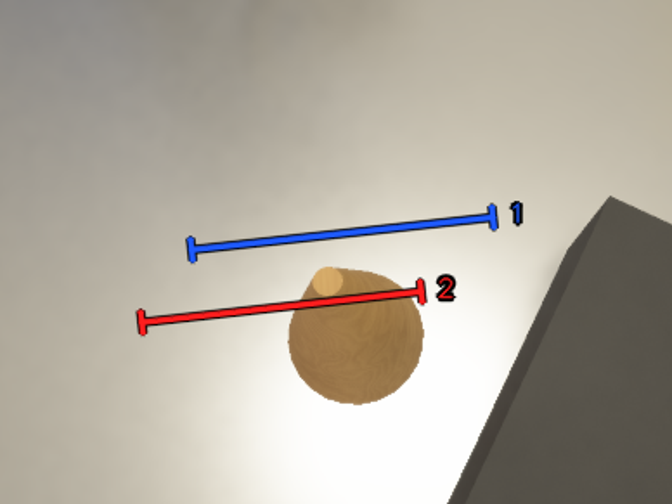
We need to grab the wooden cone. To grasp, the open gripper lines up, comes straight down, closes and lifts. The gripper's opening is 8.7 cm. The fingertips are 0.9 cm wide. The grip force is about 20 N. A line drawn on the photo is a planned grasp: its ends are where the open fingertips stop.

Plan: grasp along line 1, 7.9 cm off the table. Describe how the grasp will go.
The fingers miss it, and close on air.
